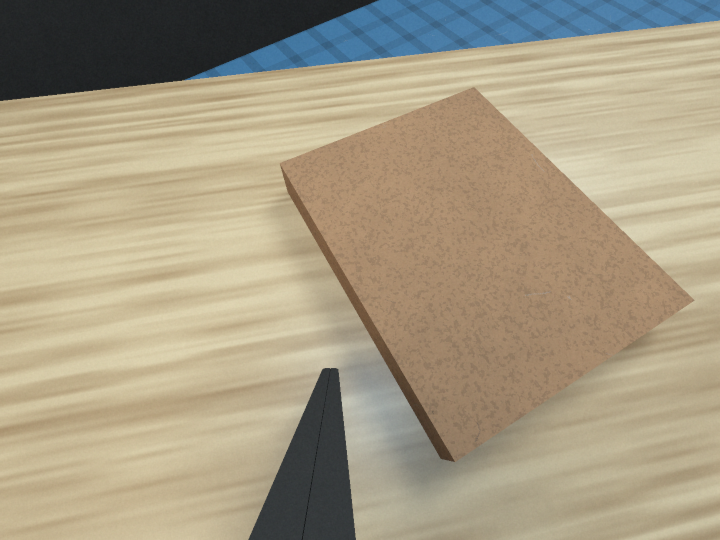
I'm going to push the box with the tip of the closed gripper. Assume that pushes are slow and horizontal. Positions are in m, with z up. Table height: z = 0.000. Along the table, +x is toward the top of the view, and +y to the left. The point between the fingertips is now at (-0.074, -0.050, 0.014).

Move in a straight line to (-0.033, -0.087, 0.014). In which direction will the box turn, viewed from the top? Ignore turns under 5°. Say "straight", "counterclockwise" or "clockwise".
straight
